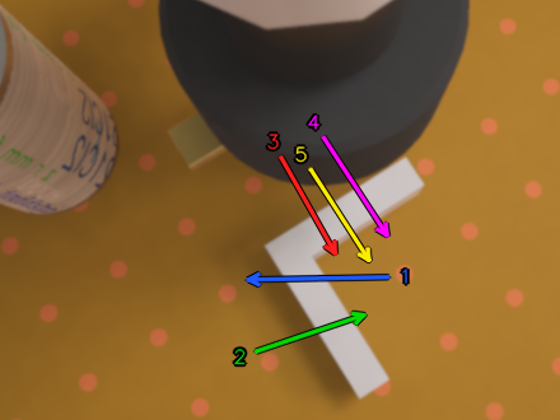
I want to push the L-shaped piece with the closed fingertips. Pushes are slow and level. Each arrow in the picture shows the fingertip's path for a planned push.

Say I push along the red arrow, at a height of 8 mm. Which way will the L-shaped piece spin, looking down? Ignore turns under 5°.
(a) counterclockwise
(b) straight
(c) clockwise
b
